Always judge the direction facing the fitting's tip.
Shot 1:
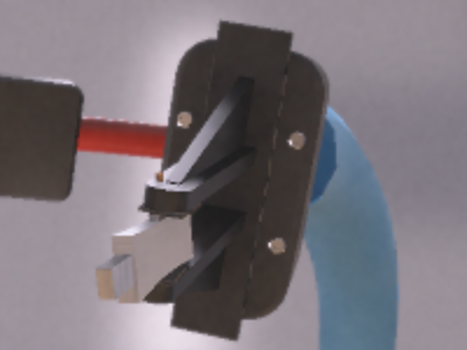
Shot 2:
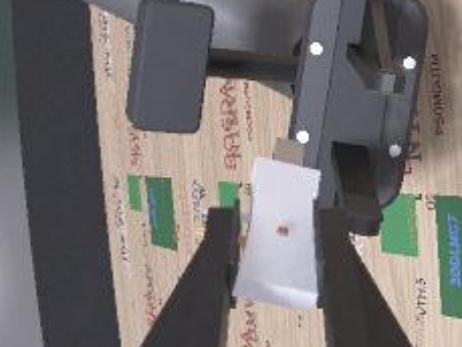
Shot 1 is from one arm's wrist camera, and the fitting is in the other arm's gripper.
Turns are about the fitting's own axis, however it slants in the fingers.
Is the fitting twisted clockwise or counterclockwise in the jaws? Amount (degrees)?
counterclockwise, 13.6 degrees
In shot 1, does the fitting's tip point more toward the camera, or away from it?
toward
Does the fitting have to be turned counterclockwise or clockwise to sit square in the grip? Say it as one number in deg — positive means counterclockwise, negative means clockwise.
-13.6
